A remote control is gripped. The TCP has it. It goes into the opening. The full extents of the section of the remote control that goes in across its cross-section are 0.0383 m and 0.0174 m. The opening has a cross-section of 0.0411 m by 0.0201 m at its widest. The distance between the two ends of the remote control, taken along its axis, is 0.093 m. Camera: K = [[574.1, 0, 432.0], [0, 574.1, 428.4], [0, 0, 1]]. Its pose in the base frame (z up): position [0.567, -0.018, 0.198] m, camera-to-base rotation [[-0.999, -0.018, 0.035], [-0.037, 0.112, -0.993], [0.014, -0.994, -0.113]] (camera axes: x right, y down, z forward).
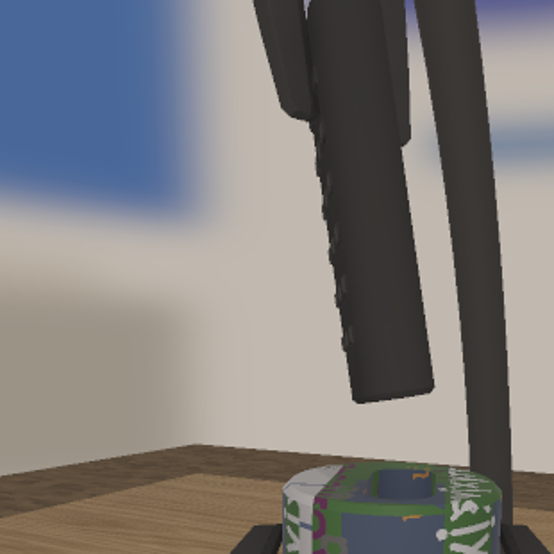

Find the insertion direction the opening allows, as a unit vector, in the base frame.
[0.02, -0.01, -1.00]

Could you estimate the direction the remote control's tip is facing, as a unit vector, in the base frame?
[-0.15, 0.05, -0.99]

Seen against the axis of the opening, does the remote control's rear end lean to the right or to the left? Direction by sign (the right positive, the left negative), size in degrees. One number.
-10

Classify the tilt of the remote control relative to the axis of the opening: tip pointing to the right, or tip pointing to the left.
right

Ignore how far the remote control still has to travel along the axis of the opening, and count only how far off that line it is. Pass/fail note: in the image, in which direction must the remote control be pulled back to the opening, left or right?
Right

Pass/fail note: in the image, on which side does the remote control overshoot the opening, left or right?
Left

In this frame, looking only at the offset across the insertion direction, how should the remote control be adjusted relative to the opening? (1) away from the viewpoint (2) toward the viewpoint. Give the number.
1

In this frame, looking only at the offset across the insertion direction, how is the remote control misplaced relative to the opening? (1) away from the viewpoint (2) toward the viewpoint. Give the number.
2

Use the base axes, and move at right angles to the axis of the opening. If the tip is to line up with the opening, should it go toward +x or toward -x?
-x

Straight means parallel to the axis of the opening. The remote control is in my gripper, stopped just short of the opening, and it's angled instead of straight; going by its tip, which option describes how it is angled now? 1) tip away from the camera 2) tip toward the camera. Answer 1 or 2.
2

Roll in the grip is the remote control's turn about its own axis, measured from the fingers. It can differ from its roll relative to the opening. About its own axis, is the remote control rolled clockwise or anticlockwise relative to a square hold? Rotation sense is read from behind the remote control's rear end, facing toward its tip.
clockwise

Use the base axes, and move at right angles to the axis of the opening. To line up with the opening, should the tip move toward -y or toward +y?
-y

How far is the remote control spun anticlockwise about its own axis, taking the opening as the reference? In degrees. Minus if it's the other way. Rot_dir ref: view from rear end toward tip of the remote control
+16
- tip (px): (391, 399)
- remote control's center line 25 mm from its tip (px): (377, 304)
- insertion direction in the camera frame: [-0.04, 0.99, 0.12]
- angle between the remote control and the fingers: 0 degrees
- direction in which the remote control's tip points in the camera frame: [0.14, 0.99, 0.05]
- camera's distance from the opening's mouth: 16.8 cm
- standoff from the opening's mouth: 24.9 mm
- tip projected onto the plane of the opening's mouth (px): (388, 491)
